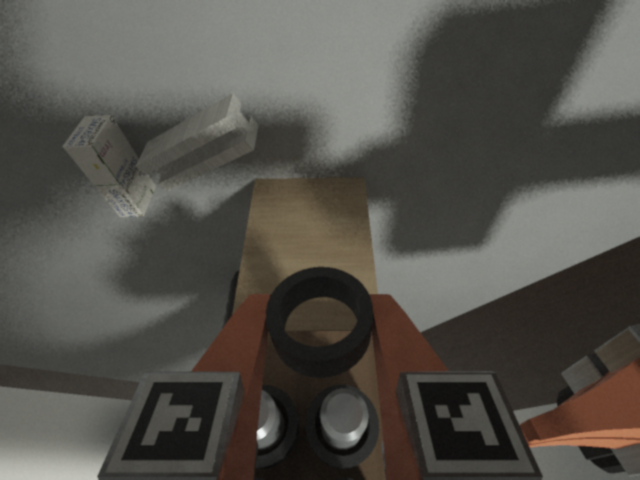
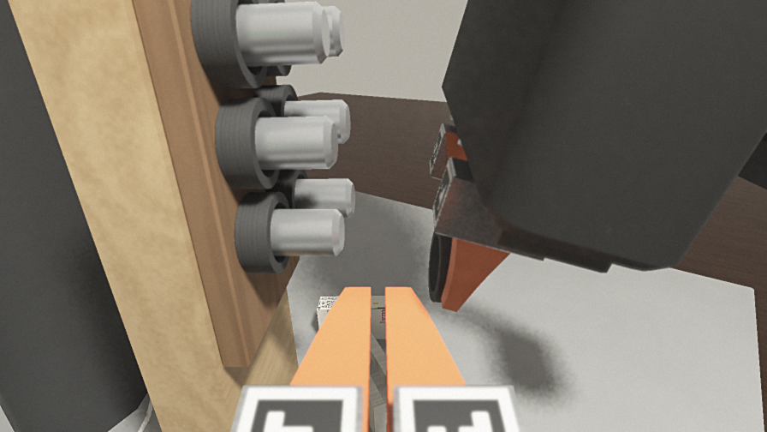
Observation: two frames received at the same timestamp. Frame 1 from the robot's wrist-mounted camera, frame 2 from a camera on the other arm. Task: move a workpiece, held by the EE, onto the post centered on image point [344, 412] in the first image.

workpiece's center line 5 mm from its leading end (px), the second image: (447, 264)
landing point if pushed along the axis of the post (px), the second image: (347, 262)
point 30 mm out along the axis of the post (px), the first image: (349, 390)
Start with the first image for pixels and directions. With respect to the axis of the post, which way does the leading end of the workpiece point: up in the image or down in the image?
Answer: down
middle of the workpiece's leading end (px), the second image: (434, 263)
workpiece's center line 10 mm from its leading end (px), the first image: (319, 309)
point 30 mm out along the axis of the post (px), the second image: (431, 232)
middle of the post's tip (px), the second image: (341, 232)
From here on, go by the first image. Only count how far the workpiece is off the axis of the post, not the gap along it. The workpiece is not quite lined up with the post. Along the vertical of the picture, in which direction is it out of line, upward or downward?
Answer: Upward
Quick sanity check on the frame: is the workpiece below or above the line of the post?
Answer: Above
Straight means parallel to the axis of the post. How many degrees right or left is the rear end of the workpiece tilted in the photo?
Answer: 3° left.
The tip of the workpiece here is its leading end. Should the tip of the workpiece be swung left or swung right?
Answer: It should be swung left.
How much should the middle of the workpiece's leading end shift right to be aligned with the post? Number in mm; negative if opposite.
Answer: 7.0
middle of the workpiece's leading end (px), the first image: (321, 328)
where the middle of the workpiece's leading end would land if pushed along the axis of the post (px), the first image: (322, 363)
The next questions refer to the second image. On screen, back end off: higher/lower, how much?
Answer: Lower, 5°
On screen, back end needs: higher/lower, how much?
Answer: Higher, 5°
